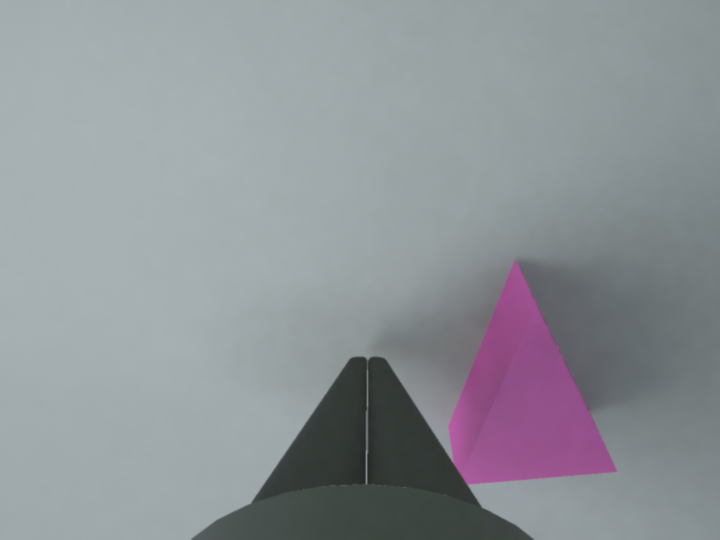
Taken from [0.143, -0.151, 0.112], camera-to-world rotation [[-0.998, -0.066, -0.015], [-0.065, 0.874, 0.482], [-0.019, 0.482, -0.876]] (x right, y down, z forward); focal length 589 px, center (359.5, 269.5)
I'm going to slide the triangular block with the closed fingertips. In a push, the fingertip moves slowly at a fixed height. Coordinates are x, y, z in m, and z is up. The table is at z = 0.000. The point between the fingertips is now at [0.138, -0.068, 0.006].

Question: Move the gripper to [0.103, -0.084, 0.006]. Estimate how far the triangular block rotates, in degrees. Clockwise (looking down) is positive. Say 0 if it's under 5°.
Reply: 34

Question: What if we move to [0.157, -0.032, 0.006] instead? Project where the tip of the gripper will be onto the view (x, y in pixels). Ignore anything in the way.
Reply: [285, 472]

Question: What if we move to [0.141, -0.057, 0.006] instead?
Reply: [353, 402]

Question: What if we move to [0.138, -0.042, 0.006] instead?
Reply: [360, 448]
